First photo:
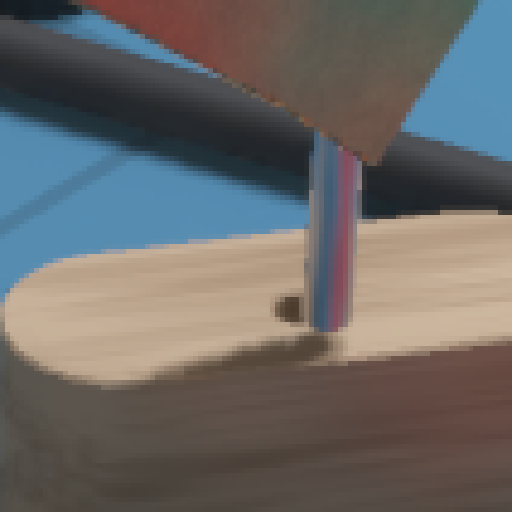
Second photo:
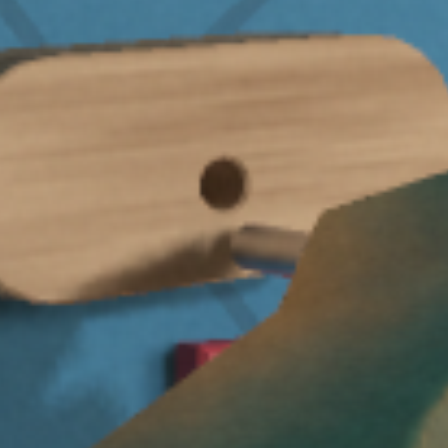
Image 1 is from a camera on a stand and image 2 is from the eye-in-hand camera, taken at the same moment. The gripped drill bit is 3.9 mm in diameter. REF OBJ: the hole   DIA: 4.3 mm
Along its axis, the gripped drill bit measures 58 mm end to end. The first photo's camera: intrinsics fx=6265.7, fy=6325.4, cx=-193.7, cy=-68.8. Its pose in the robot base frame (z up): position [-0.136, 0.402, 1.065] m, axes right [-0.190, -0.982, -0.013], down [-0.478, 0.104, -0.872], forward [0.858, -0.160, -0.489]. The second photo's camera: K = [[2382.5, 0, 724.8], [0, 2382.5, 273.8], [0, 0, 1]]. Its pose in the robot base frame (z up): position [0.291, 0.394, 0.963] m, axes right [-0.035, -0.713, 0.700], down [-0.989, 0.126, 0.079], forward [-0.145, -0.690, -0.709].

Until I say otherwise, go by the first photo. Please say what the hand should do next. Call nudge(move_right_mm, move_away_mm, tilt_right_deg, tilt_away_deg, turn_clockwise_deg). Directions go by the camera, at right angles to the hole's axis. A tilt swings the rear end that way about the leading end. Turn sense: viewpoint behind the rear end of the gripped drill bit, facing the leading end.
nudge(-2.1, 4.6, -2, 2, 0)
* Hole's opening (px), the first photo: (300, 307)
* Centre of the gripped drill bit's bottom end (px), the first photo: (326, 320)
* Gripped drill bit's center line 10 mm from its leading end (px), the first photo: (333, 214)
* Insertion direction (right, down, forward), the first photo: [0.01, 0.87, 0.49]
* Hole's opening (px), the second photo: (224, 185)
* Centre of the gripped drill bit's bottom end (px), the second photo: (248, 246)
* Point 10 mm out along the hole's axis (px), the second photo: (293, 192)
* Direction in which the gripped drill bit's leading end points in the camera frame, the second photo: [-0.72, -0.11, 0.69]
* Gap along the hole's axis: 0.0018 m
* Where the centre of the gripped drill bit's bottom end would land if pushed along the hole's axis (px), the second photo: (236, 244)
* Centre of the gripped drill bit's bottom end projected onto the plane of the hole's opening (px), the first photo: (325, 339)
